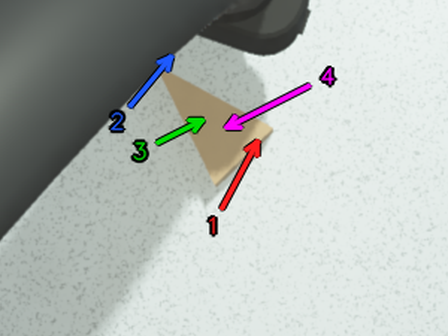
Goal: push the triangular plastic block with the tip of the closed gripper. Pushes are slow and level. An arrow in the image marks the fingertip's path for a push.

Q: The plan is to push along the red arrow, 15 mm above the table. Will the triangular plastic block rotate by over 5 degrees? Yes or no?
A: Yes
